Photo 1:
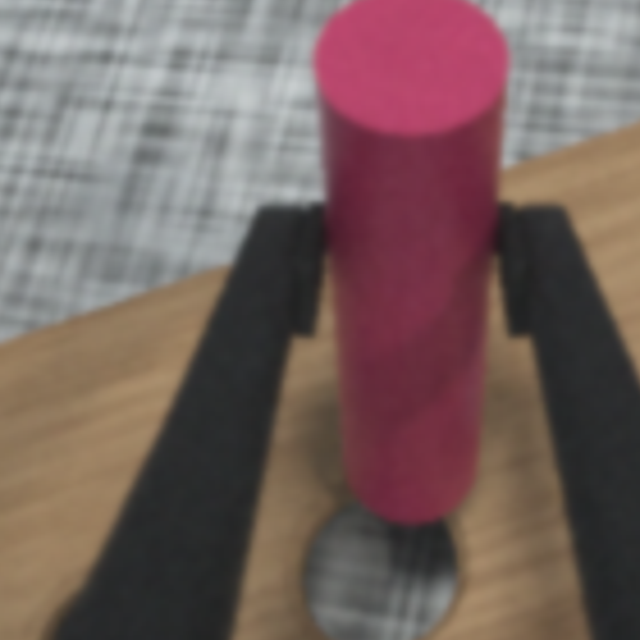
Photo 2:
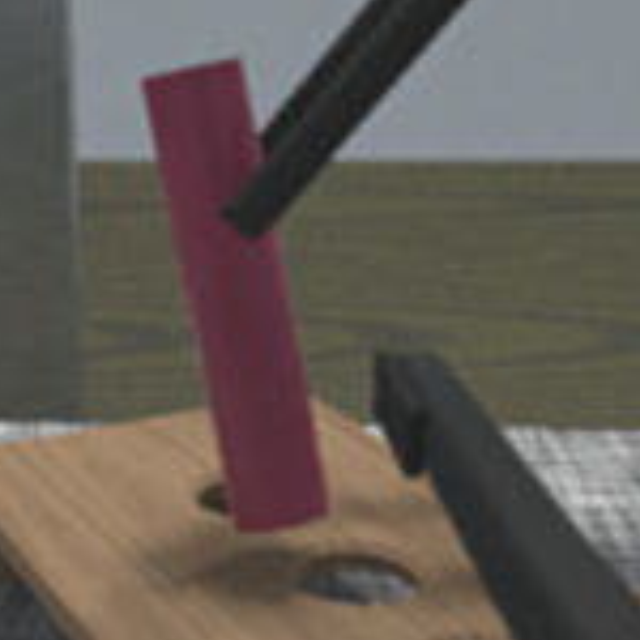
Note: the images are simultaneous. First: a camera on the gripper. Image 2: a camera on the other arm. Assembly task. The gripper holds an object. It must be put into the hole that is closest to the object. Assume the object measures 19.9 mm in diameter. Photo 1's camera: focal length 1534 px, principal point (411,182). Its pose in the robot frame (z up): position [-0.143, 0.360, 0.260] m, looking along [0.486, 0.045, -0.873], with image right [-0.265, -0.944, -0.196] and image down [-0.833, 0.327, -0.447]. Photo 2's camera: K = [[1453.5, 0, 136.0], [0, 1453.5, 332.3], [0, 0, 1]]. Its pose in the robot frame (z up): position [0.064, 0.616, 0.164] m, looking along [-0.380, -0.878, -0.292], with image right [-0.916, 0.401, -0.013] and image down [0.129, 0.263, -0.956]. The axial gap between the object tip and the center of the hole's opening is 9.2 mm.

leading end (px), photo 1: (411,460)
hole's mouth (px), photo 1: (374,565)
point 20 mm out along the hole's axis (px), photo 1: (343,531)
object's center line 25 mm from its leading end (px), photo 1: (411,376)
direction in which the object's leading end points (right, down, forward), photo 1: [0.00, 0.60, 0.80]
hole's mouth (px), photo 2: (355,570)
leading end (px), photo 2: (282,516)
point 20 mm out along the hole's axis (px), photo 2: (358,476)
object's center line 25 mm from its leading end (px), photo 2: (257,394)
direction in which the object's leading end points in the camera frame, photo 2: [0.21, 0.97, 0.12]
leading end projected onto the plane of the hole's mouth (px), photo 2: (281,558)
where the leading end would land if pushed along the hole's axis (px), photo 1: (423,478)

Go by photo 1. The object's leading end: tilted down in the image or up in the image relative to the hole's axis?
down

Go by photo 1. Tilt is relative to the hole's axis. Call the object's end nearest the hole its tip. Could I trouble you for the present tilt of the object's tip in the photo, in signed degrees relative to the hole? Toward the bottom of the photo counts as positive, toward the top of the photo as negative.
+10°

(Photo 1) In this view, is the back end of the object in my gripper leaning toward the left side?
No

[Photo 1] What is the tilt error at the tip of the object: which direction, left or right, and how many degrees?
Left, 11°

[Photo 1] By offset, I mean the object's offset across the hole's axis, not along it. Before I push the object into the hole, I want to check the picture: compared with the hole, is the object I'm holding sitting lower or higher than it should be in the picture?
higher

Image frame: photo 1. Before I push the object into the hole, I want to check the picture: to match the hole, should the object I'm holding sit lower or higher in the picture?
lower

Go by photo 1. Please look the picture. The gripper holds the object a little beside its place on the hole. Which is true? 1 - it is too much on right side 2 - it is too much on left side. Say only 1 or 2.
1

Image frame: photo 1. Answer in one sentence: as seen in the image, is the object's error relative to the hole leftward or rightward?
Its error is rightward.
